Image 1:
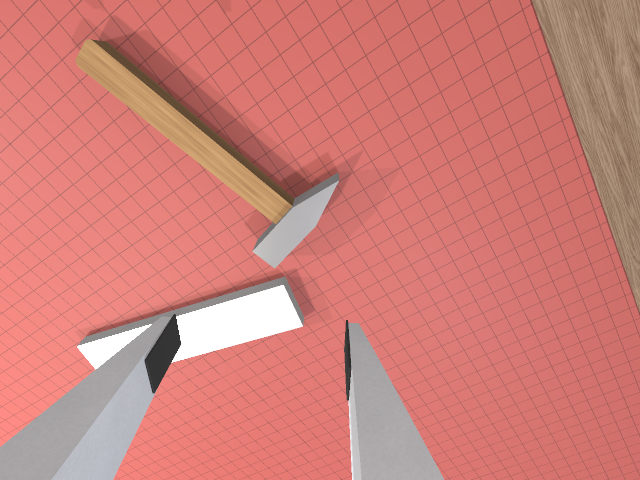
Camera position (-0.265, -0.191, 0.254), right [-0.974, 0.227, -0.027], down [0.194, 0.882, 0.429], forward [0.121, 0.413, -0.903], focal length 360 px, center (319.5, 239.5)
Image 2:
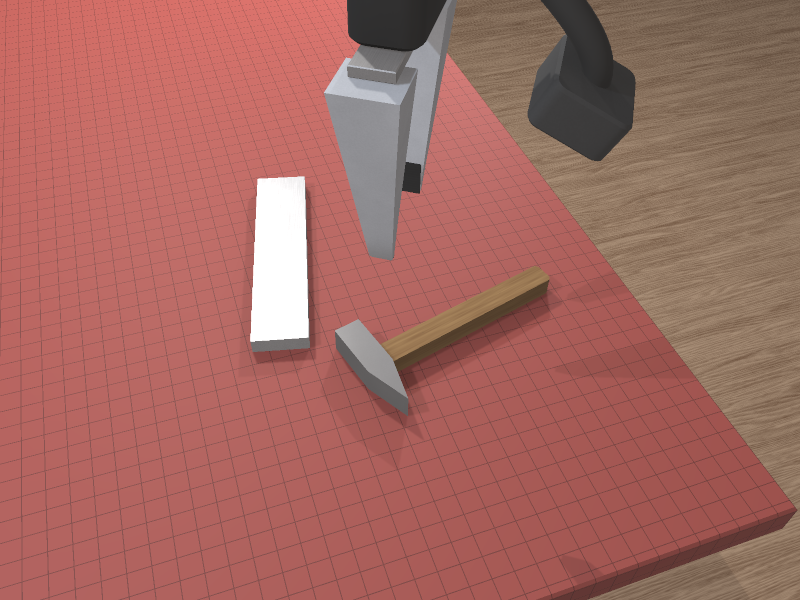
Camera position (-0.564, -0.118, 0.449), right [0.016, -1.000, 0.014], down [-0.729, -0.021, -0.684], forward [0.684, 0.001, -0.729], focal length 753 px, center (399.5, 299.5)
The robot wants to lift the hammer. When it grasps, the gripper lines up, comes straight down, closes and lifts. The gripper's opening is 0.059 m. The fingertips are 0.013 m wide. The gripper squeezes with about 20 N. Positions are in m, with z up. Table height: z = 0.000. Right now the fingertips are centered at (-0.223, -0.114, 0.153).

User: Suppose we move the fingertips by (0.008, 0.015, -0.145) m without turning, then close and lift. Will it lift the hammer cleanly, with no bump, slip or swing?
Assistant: Yes

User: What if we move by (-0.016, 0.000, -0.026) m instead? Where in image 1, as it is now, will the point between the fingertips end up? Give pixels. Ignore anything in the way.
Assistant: (309, 284)
